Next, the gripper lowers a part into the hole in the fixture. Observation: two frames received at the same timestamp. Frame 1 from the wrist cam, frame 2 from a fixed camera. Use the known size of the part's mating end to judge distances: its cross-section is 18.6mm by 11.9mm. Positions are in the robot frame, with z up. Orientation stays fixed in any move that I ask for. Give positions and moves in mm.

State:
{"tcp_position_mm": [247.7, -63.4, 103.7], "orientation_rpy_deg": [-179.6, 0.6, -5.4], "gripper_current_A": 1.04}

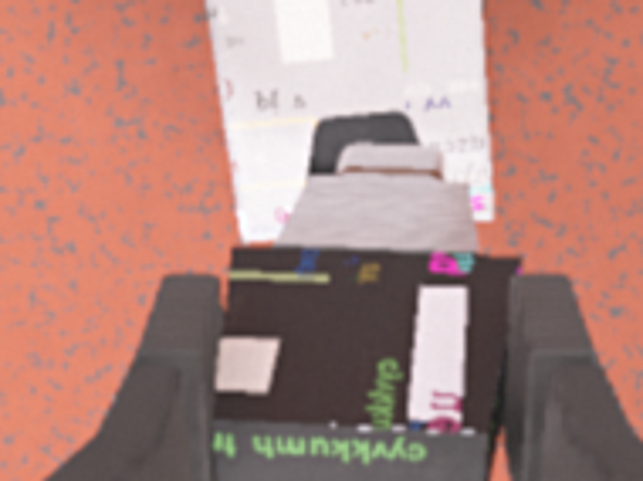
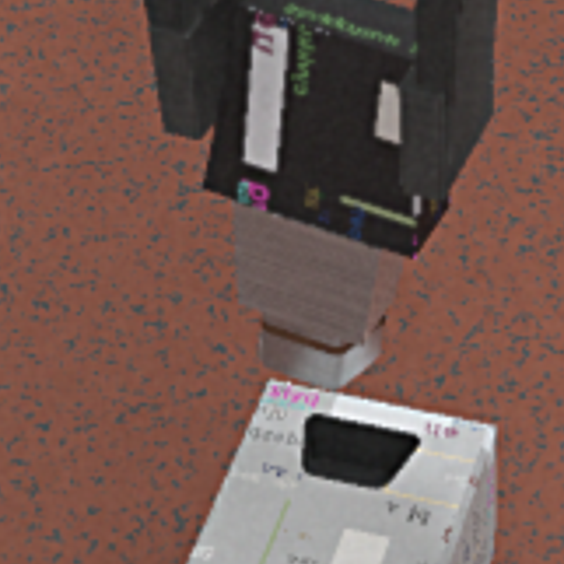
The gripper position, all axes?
[247.7, -63.4, 103.7]
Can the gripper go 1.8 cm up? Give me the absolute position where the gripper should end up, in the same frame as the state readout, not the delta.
[247.7, -63.4, 121.7]
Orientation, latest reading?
[-179.6, 0.6, -5.4]
